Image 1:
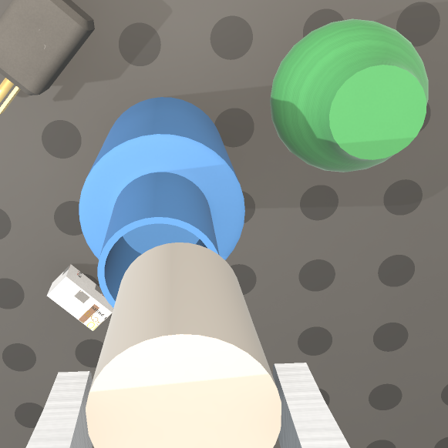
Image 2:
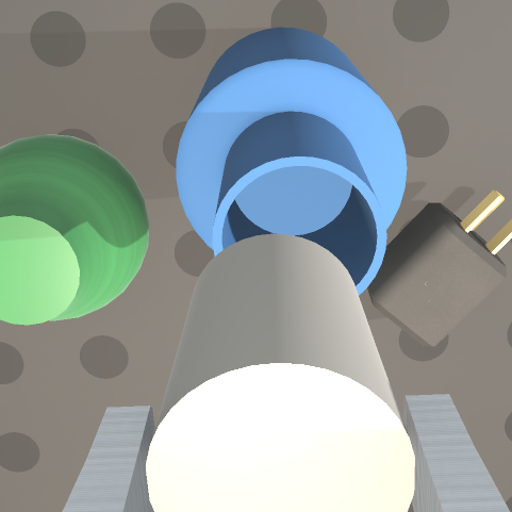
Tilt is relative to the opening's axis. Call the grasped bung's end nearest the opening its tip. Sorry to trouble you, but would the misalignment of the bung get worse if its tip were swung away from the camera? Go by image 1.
Yes

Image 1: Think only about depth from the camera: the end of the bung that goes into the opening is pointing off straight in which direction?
Away from the camera

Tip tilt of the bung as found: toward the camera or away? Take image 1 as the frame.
As found, the tip is tilted 2° away from the camera.

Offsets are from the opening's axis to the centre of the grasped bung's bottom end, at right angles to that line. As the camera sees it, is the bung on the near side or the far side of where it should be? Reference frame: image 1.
the near side

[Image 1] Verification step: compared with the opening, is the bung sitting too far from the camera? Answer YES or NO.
NO

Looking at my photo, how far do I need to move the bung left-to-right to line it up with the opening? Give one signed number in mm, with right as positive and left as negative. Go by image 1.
-5.1 mm
